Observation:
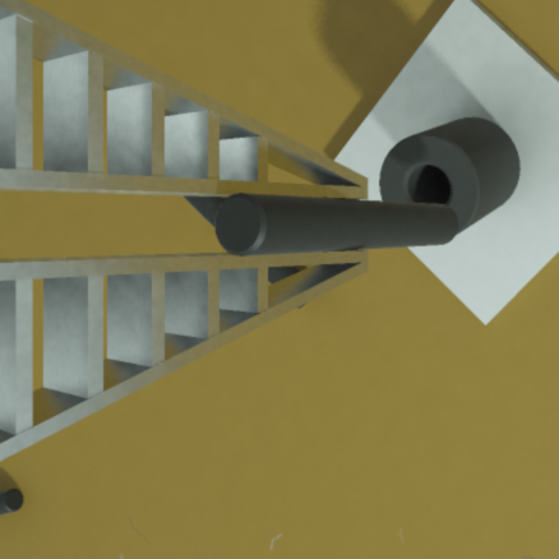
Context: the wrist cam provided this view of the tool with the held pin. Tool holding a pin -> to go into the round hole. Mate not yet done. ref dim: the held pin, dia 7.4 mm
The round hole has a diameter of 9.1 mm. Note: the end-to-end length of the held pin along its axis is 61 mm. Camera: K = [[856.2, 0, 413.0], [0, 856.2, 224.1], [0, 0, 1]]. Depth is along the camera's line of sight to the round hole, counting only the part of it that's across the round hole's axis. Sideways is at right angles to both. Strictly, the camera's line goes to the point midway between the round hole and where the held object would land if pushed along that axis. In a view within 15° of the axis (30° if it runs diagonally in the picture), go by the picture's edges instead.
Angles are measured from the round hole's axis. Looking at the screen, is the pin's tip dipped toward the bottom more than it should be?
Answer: Yes

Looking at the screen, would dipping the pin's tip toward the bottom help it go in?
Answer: No

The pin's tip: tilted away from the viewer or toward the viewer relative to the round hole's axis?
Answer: Away

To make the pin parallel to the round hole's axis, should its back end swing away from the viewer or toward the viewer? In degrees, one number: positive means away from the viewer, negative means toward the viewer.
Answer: 6.7

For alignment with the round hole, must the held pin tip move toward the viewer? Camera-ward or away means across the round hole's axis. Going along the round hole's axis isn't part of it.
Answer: No

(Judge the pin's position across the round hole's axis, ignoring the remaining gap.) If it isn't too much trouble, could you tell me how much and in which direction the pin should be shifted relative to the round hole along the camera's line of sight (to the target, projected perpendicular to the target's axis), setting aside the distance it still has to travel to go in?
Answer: 4 mm away from the camera
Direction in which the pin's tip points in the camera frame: [0.42, 0.00, 0.91]
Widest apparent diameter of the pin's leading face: 35 px
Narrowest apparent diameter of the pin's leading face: 32 px
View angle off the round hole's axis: 26.9 deg
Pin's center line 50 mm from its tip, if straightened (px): [289, 316]
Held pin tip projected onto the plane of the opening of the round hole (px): [461, 212]
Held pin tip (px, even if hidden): [440, 224]
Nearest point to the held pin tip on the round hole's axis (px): [405, 199]
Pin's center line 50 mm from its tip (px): [287, 224]
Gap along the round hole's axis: 10 mm
